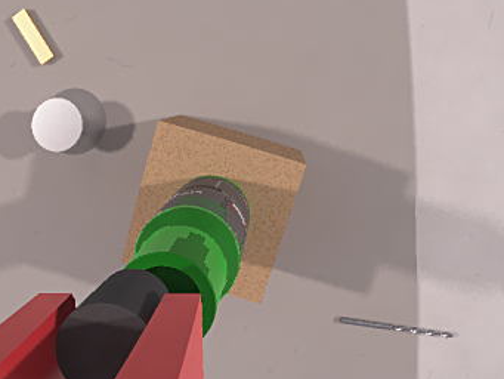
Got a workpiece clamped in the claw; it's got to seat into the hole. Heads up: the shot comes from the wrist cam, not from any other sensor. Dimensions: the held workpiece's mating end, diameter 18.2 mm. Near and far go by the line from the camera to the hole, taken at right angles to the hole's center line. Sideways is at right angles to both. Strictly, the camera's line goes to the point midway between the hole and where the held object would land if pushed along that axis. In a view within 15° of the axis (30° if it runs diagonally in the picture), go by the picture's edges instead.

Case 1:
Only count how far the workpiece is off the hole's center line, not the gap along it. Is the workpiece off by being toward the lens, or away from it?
Toward the lens, 1.0 mm.
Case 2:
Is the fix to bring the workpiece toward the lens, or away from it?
Away from the lens, 1.0 mm.
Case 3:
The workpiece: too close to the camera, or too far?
Too close
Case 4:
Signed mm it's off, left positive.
5.8 mm
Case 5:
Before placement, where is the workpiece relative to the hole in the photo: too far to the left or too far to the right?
It's too far to the left.
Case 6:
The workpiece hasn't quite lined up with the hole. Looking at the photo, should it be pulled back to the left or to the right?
It should be pulled back to the right.
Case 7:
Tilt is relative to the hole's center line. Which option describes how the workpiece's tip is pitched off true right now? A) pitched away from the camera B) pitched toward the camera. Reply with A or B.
A
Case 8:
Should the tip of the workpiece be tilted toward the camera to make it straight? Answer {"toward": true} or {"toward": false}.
{"toward": true}
